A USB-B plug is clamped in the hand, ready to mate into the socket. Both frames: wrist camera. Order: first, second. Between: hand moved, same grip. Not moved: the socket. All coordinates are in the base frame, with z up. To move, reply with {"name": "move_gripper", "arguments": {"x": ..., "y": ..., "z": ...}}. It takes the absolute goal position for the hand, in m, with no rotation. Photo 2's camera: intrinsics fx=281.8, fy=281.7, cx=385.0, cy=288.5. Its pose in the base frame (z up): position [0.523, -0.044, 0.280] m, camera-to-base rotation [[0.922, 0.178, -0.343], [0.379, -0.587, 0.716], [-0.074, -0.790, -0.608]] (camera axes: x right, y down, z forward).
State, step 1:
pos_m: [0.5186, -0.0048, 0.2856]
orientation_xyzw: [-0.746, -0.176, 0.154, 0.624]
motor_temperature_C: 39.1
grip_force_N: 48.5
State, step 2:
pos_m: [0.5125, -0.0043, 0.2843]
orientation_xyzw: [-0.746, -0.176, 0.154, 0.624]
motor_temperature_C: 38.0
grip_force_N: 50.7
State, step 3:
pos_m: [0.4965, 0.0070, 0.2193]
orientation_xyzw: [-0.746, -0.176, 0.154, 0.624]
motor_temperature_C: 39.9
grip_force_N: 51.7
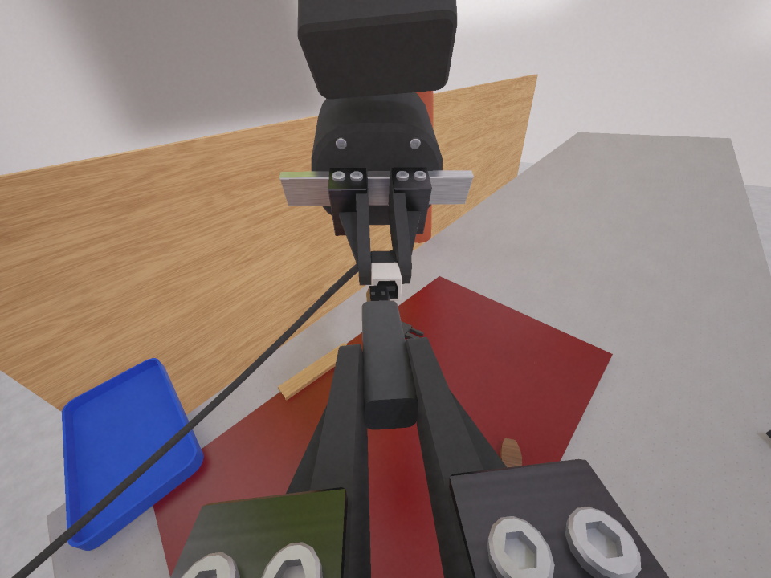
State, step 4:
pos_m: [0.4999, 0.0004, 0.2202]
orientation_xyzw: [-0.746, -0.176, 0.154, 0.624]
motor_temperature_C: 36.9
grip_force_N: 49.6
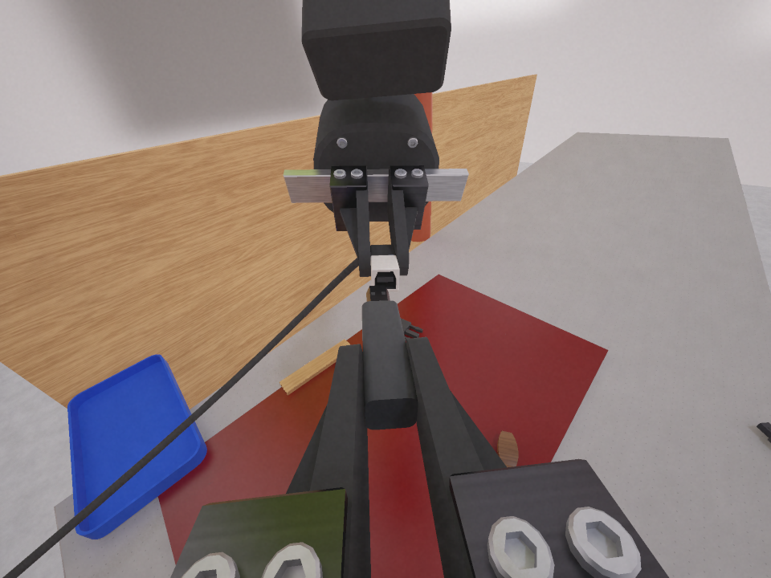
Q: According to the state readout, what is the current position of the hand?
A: [0.4999, 0.0004, 0.2202]

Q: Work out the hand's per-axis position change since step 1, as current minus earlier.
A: [-0.0187, 0.0052, -0.0654]

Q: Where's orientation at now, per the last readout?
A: [-0.746, -0.176, 0.154, 0.624]
